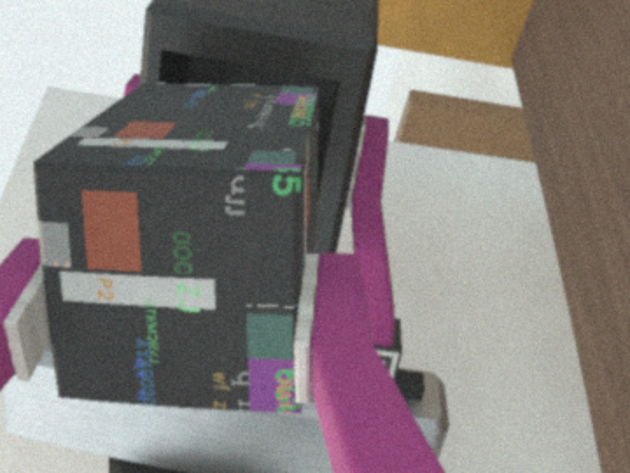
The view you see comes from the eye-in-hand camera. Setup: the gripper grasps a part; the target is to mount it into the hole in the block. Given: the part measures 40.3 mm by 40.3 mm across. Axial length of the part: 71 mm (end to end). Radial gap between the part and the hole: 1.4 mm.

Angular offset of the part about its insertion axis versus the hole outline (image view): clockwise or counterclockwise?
counterclockwise
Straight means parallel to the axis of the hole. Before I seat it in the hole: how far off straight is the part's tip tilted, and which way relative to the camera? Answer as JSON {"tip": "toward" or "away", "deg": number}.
{"tip": "away", "deg": 15}
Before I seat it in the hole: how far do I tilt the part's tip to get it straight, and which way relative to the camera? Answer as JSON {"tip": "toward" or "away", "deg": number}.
{"tip": "toward", "deg": 15}
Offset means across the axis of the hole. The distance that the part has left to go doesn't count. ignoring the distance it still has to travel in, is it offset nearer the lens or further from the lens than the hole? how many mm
nearer the lens, 1 mm
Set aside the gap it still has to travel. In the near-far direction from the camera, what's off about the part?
It's too near the camera.
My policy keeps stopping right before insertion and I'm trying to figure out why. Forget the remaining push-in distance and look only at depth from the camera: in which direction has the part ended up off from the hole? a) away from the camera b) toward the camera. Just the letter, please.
b
